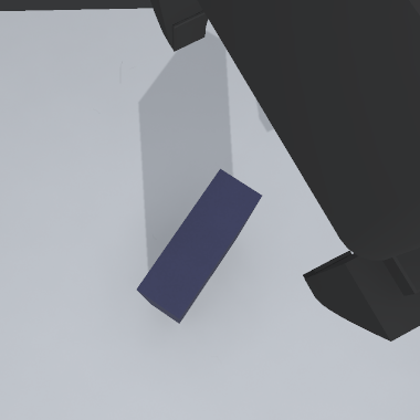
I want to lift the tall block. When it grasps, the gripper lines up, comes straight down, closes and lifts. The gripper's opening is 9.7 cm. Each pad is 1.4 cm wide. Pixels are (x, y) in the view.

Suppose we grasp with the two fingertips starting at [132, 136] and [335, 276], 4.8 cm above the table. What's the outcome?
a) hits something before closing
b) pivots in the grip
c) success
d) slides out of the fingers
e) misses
c
